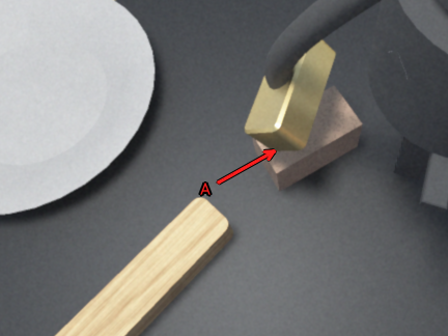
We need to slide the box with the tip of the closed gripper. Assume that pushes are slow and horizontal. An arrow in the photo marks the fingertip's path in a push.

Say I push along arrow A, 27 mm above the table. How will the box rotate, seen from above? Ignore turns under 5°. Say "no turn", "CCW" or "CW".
no turn
